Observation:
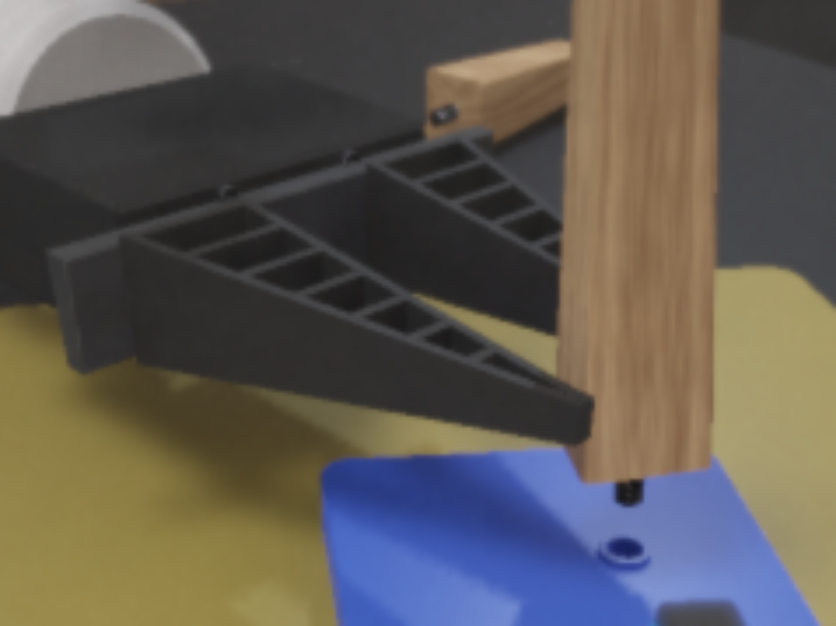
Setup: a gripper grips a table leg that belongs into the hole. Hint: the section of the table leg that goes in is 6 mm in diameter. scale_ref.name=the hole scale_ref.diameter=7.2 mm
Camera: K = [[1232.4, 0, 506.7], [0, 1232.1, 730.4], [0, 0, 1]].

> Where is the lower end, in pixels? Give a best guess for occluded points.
(628, 499)
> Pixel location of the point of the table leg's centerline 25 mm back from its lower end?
(632, 379)
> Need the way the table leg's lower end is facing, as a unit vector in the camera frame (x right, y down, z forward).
[0.04, 0.75, 0.66]
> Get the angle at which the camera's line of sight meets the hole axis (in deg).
56
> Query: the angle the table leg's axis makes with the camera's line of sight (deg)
60
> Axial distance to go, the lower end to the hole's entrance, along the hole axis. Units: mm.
12 mm
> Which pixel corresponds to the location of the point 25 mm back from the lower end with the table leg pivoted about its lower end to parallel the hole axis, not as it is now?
(646, 381)
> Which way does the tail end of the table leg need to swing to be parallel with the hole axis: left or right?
Right
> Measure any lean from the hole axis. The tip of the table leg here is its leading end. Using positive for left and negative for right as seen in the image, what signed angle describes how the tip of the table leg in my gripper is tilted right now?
-6°
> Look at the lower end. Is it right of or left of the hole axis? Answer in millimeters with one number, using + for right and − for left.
-1
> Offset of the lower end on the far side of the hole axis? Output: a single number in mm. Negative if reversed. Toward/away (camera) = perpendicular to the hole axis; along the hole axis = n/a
-1
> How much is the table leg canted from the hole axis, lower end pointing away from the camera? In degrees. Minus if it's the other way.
-1
